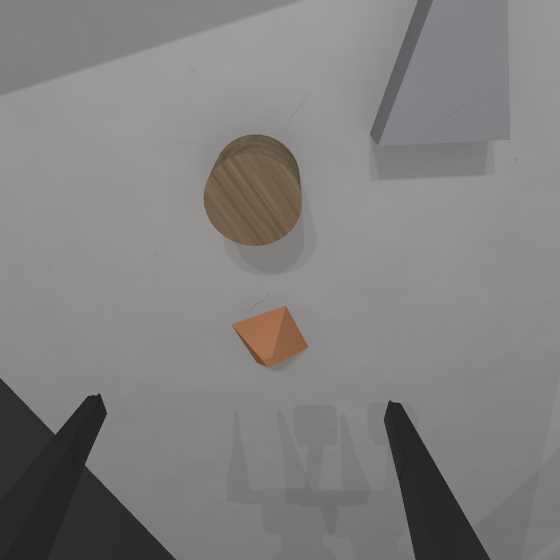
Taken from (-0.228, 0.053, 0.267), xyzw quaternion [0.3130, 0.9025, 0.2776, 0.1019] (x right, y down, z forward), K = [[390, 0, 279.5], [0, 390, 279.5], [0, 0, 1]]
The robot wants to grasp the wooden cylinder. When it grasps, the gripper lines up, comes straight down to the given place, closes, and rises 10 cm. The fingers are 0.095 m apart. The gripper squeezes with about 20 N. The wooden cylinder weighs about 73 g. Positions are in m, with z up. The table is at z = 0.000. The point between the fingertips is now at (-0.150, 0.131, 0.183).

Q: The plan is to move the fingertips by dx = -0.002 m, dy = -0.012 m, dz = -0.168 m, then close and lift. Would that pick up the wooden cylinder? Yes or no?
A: Yes
